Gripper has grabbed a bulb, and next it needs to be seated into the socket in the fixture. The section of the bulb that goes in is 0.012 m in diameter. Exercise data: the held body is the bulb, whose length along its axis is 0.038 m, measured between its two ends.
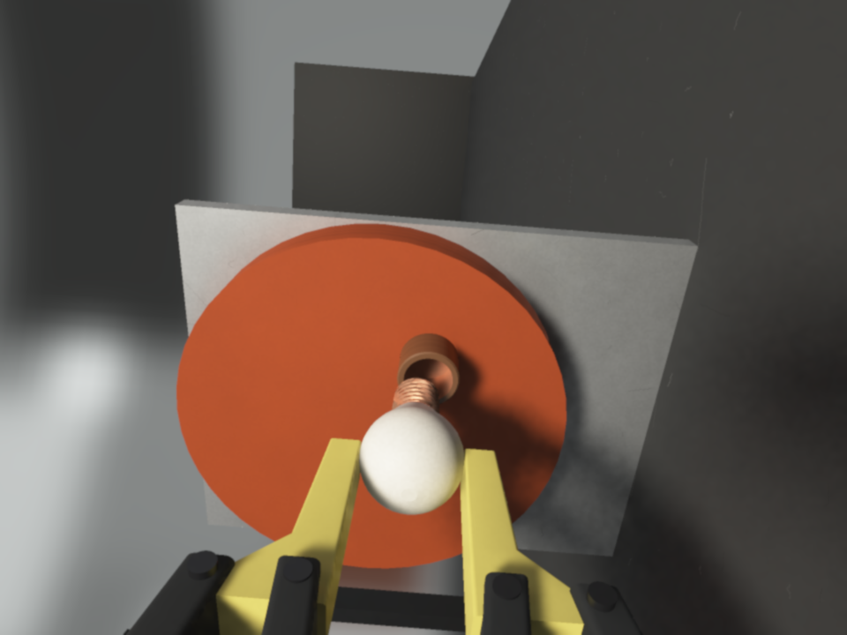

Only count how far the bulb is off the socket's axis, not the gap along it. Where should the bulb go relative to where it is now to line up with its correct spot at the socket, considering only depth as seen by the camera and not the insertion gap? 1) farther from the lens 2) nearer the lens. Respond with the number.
2
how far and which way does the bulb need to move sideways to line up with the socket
3 mm right
